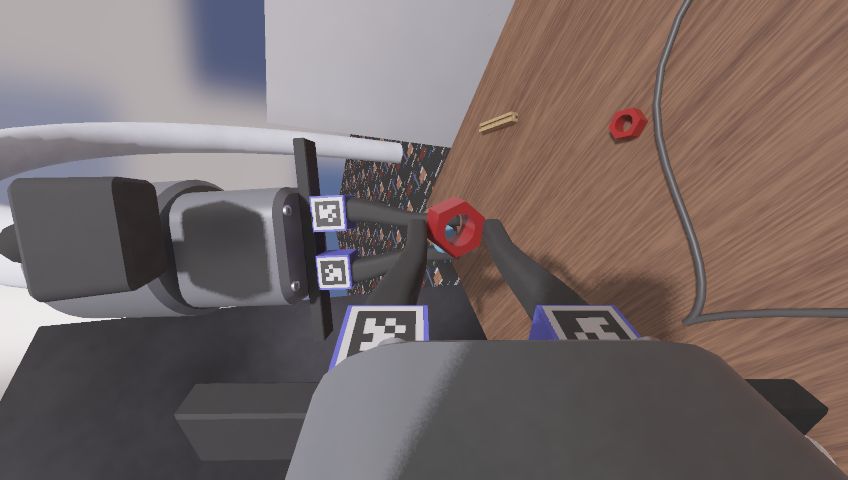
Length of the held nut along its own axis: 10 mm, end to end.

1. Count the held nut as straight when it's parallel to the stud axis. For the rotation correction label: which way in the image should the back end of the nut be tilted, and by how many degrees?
Left, 20°
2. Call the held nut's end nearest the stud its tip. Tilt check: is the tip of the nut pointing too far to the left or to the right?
left
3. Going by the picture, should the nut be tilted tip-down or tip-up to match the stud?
tip-down
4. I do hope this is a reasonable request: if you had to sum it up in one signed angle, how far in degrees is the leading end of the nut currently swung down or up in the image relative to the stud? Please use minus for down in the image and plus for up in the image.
+8°
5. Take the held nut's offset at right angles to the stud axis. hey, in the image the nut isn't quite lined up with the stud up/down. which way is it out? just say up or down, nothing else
up
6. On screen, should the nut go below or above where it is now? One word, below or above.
below
